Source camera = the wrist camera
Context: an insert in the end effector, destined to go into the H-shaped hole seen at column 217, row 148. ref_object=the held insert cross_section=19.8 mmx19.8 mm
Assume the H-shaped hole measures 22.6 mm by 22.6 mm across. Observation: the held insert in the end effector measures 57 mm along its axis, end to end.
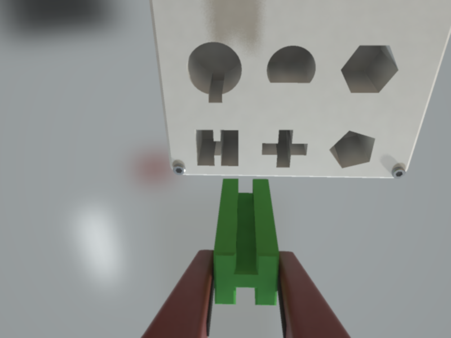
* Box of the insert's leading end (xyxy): [224, 179, 266, 216]
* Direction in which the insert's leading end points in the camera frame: [0.04, -0.37, 0.93]

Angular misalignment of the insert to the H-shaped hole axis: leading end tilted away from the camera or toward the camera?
Away

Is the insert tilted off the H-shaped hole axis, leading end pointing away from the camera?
Yes
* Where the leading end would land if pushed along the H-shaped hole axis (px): (246, 152)
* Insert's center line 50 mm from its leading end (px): (245, 266)

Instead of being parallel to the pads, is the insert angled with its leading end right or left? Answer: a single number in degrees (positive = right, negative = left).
0

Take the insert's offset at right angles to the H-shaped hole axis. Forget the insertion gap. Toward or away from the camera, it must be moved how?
Toward the camera

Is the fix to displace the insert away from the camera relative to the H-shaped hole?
No
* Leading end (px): (245, 198)
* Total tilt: 14 degrees
